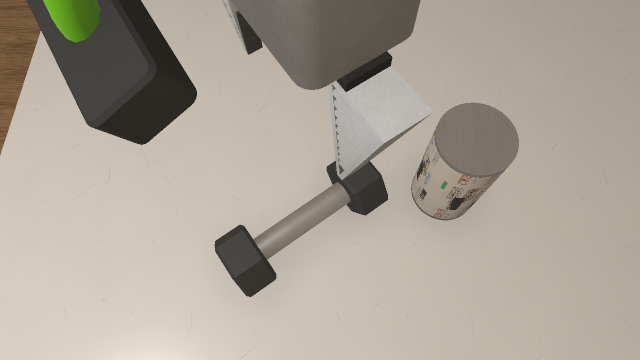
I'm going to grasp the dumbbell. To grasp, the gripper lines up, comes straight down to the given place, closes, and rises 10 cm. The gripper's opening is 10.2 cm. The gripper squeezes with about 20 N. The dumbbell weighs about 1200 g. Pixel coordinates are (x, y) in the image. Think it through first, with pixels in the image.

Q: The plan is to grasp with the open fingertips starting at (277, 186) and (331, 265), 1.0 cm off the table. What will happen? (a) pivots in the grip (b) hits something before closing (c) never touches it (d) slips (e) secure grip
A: Way in: clear.
The fingers overlap it by 3.0 cm from their tips.
Width at the pads: 2.4 cm
Once gripped, the pads press on it head-on.
Weight: about 1200 g
Center of mass: (302, 220), 0.1 cm horizontally from the middle of where it's gripped
The pads can hold that.
Answer: e
